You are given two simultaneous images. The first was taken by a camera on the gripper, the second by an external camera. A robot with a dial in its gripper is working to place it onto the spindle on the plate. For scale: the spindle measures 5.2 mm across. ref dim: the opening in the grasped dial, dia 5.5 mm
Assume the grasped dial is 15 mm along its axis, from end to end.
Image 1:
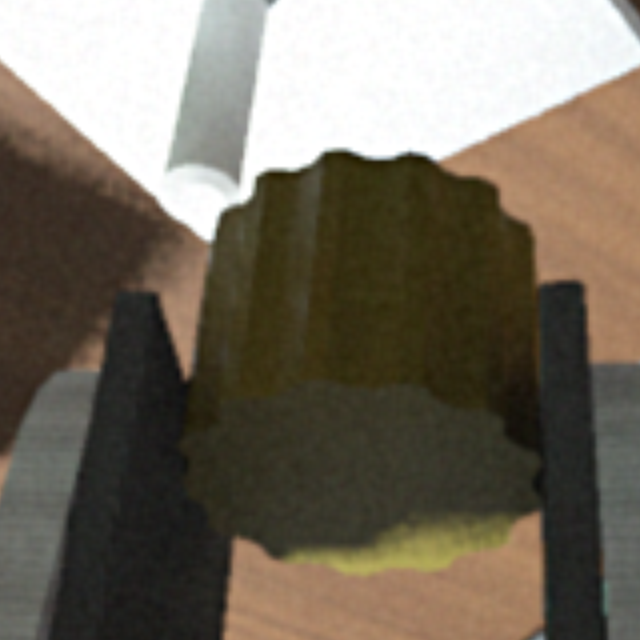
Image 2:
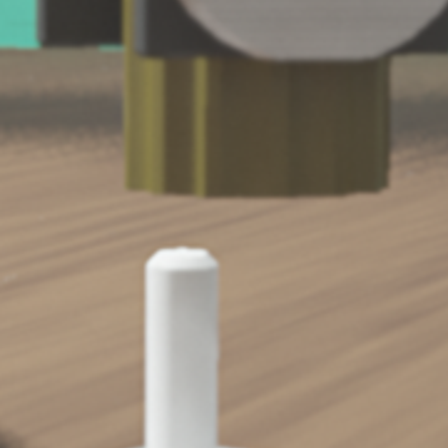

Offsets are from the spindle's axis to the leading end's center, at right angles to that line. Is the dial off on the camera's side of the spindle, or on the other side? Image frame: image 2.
the camera's side
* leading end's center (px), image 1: [373, 262]
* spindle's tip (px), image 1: [198, 204]
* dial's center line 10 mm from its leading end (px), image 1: [364, 404]
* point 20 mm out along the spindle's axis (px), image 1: [151, 479]
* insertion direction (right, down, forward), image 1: [0.02, -0.71, 0.70]
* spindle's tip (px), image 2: [183, 253]
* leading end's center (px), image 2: [255, 187]
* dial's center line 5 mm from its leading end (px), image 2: [256, 117]
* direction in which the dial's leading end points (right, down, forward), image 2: [0.00, 0.99, 0.10]
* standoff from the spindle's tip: 6 mm
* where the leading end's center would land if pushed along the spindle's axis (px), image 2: [255, 269]
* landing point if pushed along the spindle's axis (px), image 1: [378, 188]

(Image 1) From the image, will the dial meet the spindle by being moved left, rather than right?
Yes

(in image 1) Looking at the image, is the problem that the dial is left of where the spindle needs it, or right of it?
It's right of it.

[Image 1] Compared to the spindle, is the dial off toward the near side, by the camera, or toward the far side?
Toward the near side, 4 mm.

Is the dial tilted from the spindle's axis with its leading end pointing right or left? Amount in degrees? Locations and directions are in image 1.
0°
